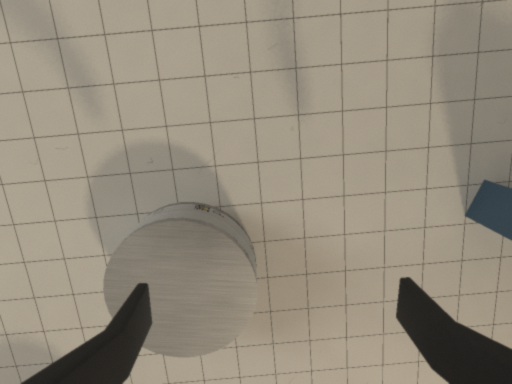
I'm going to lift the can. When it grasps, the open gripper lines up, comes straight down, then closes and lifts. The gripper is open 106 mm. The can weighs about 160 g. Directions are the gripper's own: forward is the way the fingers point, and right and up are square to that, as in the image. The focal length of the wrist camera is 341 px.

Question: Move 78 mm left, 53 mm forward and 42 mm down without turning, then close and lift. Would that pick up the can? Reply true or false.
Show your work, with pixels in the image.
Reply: Open fingertips: (51, 318) and (226, 314)
Their height above the table: 22 mm
Way in: a finger hits the can at (226, 311).
Answer: false

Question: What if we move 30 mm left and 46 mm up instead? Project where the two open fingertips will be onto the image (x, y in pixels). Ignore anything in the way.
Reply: (62, 202) and (333, 197)

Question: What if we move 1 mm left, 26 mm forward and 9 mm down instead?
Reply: (164, 290) and (372, 286)

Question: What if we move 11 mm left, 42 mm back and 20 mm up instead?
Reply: (67, 326) and (427, 317)

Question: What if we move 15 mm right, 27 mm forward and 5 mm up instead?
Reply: (195, 263) and (406, 259)

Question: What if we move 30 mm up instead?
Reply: (143, 239) and (404, 234)

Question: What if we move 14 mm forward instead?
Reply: (158, 287) and (385, 282)

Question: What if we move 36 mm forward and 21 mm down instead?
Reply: (172, 300) and (366, 295)
